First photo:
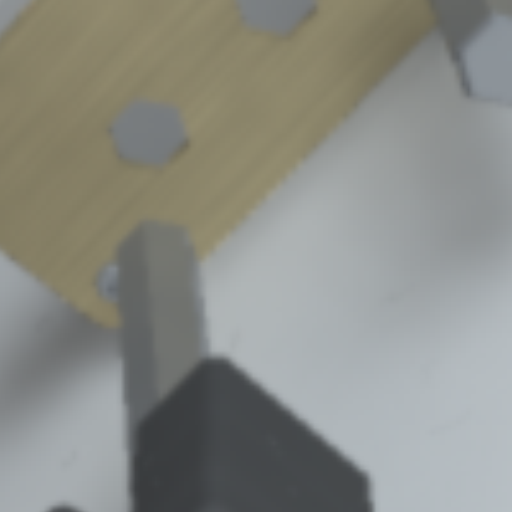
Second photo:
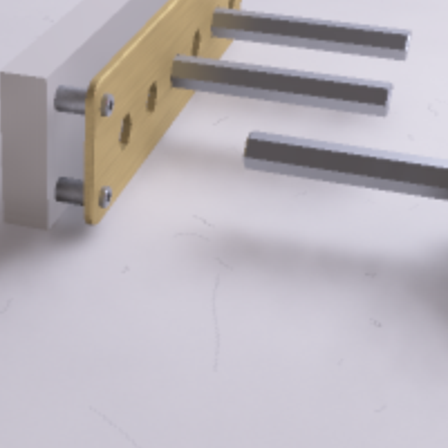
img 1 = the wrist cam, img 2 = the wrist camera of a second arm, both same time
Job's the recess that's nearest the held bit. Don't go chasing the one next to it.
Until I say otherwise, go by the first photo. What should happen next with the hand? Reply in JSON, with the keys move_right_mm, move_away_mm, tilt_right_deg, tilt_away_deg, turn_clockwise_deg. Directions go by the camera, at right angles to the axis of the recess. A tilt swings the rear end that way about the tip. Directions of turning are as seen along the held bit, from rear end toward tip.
{"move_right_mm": 0.2, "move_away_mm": 0.2, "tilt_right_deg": 0, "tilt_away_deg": 0, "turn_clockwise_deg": 0}

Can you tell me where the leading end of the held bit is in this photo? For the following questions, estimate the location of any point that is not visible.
[157, 253]

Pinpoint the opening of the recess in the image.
[149, 136]

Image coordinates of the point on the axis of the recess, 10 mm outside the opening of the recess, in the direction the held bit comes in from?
[153, 181]

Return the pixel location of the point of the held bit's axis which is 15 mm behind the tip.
[164, 336]

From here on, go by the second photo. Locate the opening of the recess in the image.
[125, 132]

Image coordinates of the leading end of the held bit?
[246, 149]

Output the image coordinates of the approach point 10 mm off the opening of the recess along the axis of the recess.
[172, 139]

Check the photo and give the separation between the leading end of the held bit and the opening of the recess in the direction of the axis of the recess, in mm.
25.1

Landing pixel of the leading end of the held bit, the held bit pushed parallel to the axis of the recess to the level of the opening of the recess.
[125, 130]

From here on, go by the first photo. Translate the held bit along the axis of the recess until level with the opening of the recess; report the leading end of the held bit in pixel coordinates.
[146, 134]
